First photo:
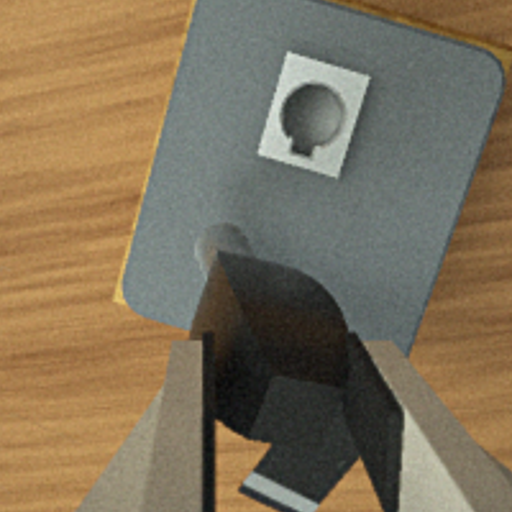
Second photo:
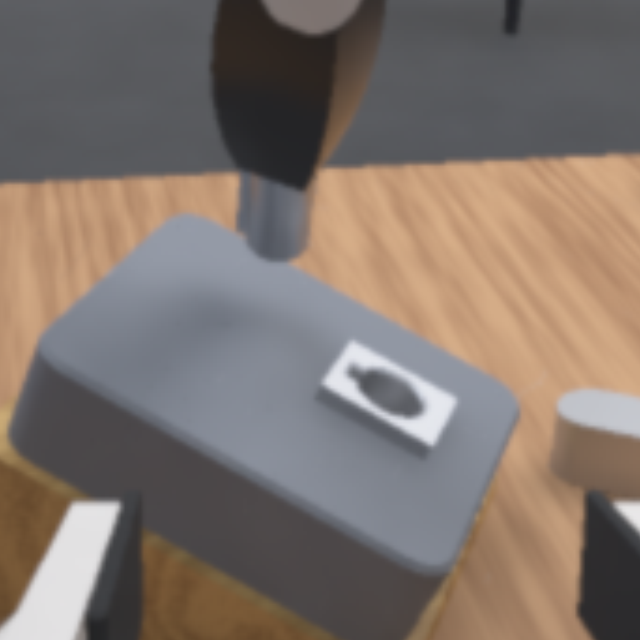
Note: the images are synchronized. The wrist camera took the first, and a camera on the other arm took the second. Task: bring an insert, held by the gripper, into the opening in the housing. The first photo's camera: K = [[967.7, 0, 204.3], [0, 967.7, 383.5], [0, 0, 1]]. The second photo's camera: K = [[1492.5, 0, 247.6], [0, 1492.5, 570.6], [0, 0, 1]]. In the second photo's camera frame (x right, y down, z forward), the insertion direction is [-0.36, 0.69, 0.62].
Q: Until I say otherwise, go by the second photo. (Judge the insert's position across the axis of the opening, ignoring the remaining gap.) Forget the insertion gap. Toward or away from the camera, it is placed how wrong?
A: Too far away from the camera
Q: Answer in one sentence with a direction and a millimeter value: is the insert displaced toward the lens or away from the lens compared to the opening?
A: It is displaced 12 mm away from the lens.
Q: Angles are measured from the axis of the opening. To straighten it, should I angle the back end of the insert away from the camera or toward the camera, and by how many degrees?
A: Away from the camera, 17 degrees
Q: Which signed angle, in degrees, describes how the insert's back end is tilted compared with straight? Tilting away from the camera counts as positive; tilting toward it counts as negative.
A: -17°
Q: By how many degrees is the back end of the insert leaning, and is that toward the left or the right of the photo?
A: 13°, toward the left.
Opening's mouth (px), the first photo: (312, 115)
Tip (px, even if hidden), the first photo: (220, 247)
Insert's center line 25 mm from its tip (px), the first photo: (247, 305)
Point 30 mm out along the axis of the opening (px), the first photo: (318, 116)
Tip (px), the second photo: (276, 241)
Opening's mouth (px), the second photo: (391, 391)
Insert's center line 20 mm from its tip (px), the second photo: (287, 141)
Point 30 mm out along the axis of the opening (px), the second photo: (477, 235)
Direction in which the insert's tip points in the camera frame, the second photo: [-0.07, 0.58, 0.81]
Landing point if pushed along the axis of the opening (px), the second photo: (257, 282)
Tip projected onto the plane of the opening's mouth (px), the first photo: (223, 241)
